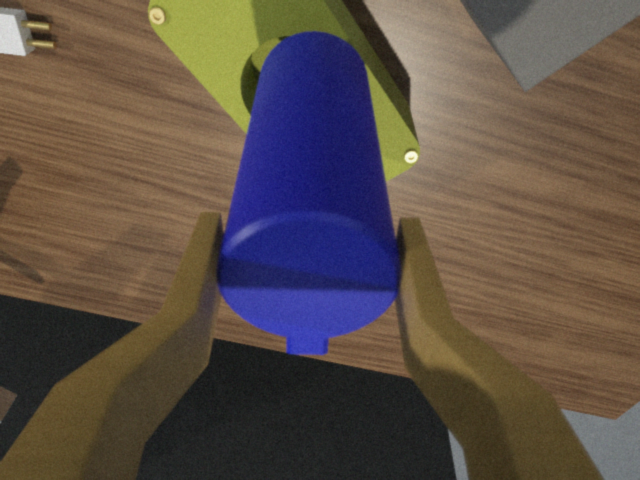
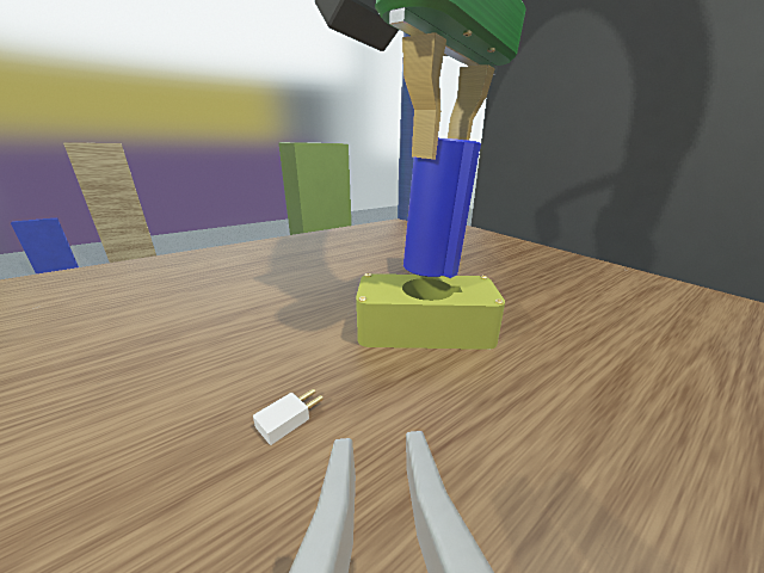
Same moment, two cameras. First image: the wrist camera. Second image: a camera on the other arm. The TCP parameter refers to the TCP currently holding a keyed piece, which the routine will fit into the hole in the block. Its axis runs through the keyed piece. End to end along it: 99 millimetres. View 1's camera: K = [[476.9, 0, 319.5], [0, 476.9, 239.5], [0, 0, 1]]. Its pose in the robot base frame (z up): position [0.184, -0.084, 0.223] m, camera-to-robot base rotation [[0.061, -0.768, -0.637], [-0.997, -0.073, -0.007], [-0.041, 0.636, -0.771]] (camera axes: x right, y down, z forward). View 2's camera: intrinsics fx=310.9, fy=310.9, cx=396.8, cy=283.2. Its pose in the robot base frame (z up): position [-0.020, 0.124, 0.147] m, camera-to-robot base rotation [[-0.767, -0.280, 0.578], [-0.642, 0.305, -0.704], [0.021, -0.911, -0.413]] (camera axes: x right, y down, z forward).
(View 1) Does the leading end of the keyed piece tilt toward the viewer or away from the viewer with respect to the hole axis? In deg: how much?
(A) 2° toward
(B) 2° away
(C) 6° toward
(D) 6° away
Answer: A
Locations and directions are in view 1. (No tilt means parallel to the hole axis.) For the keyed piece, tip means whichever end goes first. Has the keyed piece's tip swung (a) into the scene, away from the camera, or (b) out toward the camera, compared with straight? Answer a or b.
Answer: b
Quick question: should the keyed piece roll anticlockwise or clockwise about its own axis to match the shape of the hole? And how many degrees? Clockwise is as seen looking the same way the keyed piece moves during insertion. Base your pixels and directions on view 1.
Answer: anticlockwise, 38°
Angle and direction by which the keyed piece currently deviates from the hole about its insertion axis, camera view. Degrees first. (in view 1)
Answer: 38° clockwise
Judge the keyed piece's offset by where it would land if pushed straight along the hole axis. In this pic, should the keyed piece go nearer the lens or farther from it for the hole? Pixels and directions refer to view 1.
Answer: Farther
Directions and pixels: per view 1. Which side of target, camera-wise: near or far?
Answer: Near.
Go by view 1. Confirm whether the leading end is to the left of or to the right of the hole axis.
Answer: right
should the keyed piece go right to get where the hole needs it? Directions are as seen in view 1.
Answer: no
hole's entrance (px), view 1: (293, 91)
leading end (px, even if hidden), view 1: (314, 86)
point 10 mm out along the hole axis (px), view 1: (291, 101)
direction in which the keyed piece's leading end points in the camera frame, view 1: [0.00, -0.67, 0.74]
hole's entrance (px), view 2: (427, 288)
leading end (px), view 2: (426, 268)
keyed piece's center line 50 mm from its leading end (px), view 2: (434, 208)
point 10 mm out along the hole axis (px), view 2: (428, 277)
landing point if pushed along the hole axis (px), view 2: (425, 282)
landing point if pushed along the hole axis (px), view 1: (315, 72)
